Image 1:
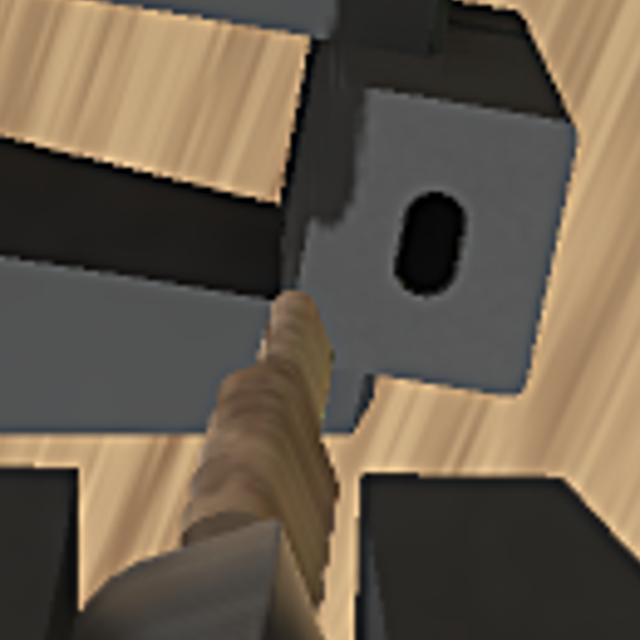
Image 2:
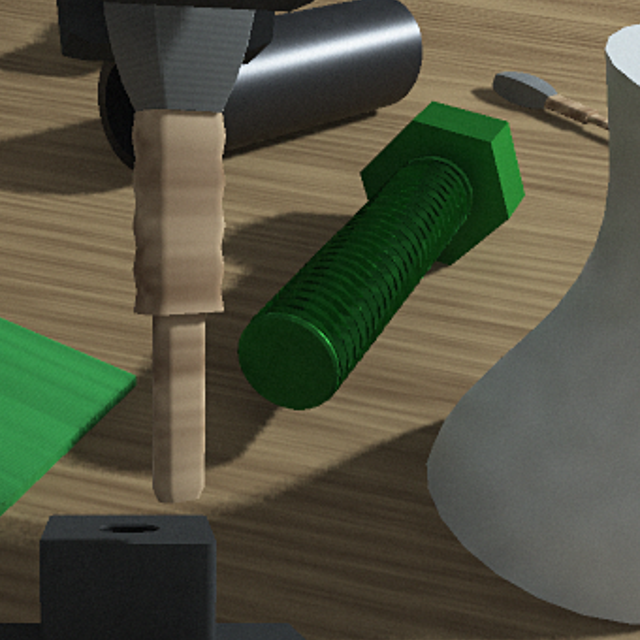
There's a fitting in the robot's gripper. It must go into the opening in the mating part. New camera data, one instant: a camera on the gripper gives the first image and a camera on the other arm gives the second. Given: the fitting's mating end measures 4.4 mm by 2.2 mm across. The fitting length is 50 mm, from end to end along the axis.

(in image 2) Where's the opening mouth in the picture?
(127, 528)

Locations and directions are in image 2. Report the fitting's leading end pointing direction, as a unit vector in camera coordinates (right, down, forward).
[0.01, 0.98, 0.20]

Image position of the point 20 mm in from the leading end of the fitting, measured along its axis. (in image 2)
(178, 242)

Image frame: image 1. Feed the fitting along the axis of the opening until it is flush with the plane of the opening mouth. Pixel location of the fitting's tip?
(302, 302)

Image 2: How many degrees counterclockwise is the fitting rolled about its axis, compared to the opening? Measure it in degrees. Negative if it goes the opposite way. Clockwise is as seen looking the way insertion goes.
+30

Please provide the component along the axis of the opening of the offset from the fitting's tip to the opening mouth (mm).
3.6 mm

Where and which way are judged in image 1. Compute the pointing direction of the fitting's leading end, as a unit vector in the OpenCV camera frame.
[0.10, -0.19, 0.98]

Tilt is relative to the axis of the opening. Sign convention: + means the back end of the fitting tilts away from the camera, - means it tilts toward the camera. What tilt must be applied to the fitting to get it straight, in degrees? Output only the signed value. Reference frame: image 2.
+6

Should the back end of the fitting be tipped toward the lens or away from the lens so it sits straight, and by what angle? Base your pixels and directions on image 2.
Away from the lens, 6°

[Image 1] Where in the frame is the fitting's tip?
(304, 328)

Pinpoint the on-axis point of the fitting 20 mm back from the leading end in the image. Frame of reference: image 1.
(267, 494)

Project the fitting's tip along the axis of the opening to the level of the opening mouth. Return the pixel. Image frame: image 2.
(178, 542)

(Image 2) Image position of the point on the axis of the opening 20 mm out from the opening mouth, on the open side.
(127, 292)

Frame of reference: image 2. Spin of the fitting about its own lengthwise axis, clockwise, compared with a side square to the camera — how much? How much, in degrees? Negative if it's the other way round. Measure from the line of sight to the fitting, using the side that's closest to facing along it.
-33

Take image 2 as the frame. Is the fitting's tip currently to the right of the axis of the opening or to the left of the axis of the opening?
right

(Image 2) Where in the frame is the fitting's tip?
(178, 498)

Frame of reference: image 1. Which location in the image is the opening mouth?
(431, 243)

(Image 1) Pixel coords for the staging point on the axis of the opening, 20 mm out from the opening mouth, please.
(467, 402)

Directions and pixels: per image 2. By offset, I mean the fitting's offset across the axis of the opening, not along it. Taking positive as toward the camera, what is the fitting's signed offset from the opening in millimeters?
+5.5 mm

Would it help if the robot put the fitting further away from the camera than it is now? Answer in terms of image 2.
Yes

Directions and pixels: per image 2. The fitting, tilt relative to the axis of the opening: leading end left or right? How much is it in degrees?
0°
